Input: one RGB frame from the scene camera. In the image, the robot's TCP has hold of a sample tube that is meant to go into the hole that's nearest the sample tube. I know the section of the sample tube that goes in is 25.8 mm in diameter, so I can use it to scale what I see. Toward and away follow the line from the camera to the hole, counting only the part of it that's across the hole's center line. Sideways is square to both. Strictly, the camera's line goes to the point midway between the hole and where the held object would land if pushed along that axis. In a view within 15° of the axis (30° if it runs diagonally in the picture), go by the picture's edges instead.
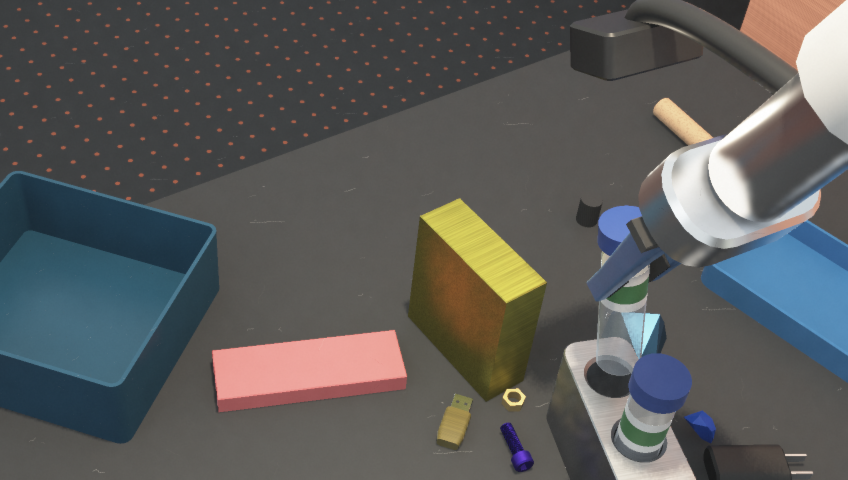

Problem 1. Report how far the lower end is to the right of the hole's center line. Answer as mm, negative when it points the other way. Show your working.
Lower end at (618, 360), hole at (610, 376)
Gap along the axis ≈ 13.8 mm
Pushed straight in, it lands at (613, 375)
Its miss has a component of 2.2 px to the right
Scale that way ≈ 1.74 px/mm
Offset = 2.2 / 1.74 = 1.3 mm
=> 1.3
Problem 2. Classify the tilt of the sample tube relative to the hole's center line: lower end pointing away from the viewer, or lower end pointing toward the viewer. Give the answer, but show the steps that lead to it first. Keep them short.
Lower end at (618, 360)
50 mm back along its center line: (623, 296)
If it were straight, that would be at (637, 302)
The difference has a component of 2.6 px away from the viewer
At about 1.31 px/mm, that's 2.6 / 1.31 = 2.0 mm
Its upper end leans asin(2.0 / 50) = 2° that way, so its lower end points toward the viewer
=> toward
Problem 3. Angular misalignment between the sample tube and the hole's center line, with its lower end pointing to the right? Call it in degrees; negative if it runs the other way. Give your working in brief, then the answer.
Lower end at (618, 360)
50 mm back along its center line: (623, 296)
If it were straight, that would be at (637, 302)
The difference has a component of 15.6 px to the left
At about 1.86 px/mm, that's 15.6 / 1.86 = 8.4 mm
Its upper end leans asin(8.4 / 50) = 10° that way, so its lower end points to the right
=> 10
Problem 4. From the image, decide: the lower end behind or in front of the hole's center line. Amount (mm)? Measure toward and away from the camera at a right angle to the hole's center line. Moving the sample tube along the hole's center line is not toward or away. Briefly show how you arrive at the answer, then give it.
Lower end at (618, 360), hole at (610, 376)
Gap along the axis ≈ 13.8 mm
Pushed straight in, it lands at (613, 375)
Its miss has a component of 1.8 px away from the viewer
Scale that way ≈ 1.3 px/mm
Offset = 1.8 / 1.3 = 1.4 mm
=> behind, 1.4 mm
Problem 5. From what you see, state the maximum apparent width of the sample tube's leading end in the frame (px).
41 px
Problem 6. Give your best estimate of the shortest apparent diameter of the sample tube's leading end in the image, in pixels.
29 px
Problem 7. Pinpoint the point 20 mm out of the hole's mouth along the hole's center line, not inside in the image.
(617, 354)
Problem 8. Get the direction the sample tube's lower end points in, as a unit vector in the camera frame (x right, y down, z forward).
[0.06, 0.77, 0.64]
